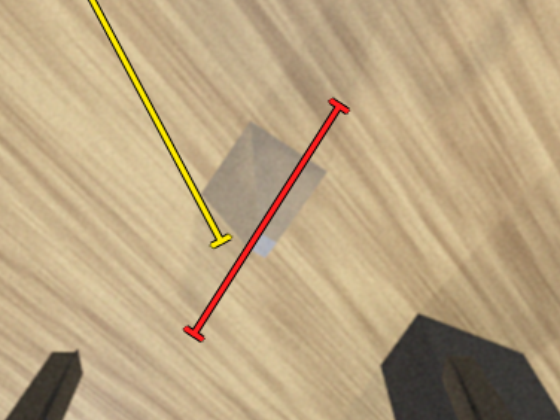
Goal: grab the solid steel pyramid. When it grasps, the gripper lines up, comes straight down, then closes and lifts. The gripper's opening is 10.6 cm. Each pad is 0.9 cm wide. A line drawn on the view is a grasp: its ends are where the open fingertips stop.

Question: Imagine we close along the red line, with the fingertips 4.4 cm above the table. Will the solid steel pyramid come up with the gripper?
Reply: Yes
